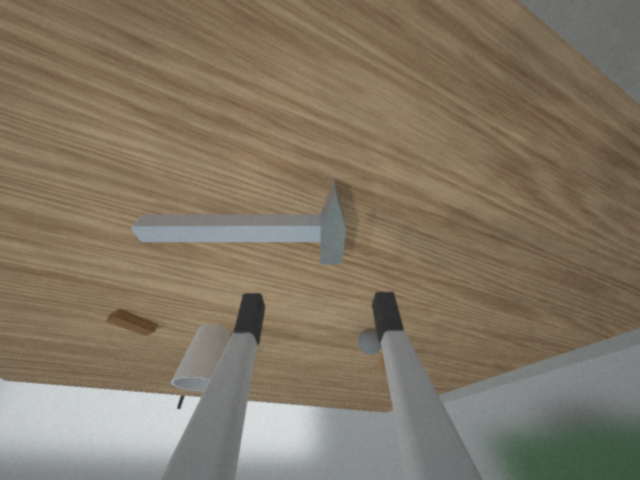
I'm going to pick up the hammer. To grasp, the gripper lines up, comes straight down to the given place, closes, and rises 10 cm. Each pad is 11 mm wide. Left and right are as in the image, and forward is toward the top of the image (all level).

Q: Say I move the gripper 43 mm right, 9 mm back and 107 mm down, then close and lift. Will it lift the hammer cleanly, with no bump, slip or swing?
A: No
